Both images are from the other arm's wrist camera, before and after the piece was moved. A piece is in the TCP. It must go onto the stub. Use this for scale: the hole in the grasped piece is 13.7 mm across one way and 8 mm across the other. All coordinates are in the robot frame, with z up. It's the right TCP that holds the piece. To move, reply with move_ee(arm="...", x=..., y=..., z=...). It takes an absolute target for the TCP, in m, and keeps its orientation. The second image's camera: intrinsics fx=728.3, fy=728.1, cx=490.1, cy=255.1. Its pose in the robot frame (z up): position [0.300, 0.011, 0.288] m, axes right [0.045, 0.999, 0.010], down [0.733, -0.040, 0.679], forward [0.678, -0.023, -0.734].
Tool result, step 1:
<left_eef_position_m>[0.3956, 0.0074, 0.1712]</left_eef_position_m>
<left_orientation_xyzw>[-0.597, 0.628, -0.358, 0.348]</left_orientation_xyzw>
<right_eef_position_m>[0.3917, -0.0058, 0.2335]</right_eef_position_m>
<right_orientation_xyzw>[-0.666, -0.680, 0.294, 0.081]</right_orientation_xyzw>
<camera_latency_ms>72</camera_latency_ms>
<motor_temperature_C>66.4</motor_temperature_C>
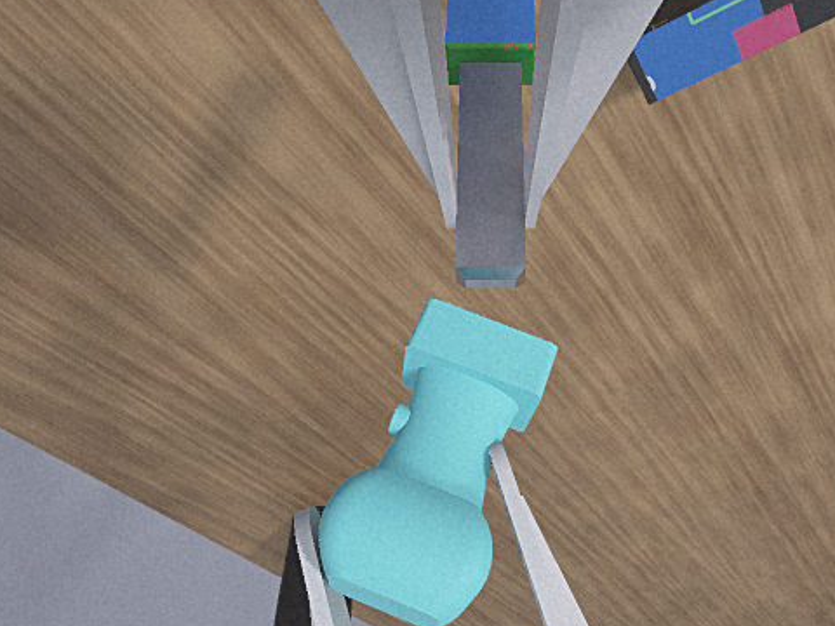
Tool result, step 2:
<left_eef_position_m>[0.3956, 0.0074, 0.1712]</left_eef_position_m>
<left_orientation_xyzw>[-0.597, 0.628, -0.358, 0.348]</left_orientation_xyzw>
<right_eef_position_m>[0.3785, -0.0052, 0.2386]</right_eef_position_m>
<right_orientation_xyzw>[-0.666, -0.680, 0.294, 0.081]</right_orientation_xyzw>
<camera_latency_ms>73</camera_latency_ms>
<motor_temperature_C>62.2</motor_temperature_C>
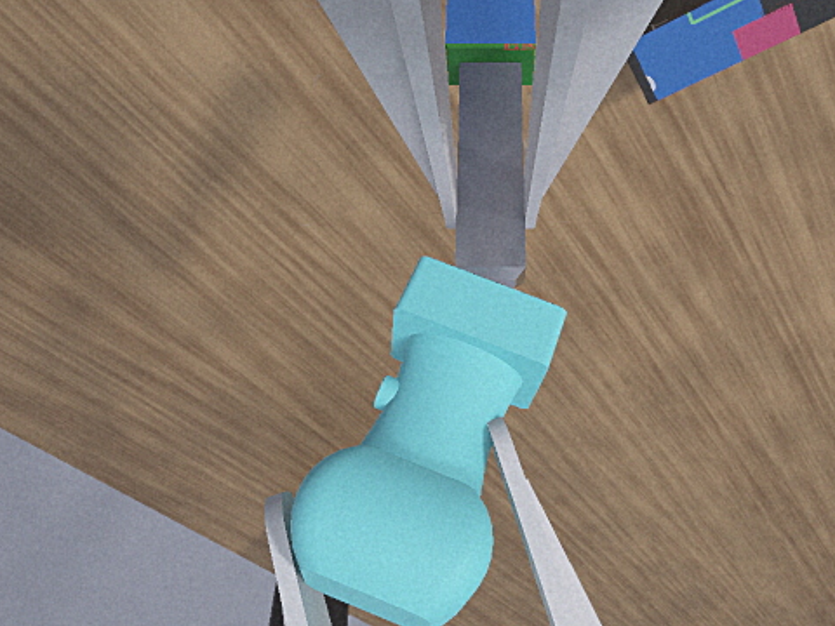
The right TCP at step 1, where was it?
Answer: [0.3917, -0.0058, 0.2335]
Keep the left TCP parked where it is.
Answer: move_ee(arm="left", x=0.3956, y=0.0074, z=0.1712)
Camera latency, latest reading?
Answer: 73 ms
